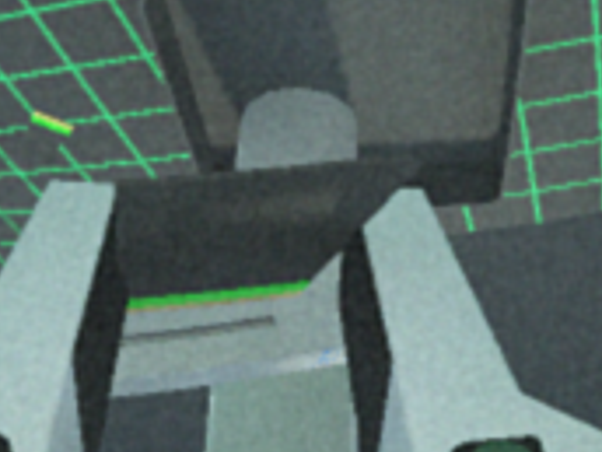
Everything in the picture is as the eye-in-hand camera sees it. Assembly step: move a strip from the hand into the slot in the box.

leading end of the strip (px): [210, 302]
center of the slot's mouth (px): [189, 331]
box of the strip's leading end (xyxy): [121, 289, 296, 313]
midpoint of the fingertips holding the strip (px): [234, 246]
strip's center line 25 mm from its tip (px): [229, 266]
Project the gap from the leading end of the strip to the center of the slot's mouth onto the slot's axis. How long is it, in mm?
Unclear from nearly end-on: about 0 to 15 mm. A look from the side would settle it.
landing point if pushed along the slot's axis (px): [208, 317]
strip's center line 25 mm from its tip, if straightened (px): [215, 248]
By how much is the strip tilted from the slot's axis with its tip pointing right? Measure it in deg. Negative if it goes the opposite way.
-4
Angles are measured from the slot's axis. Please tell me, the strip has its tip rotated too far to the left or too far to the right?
Too far to the left.
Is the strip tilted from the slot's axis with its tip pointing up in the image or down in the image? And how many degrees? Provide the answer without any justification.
5° up
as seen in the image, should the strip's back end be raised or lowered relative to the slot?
it should be raised.
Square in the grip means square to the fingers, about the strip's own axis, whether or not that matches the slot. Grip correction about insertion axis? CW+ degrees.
+9°
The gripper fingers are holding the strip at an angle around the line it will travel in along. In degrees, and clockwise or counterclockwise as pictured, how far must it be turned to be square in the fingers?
9 degrees, clockwise
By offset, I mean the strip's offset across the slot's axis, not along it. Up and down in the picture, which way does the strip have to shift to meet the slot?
Down
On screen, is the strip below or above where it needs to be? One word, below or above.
above
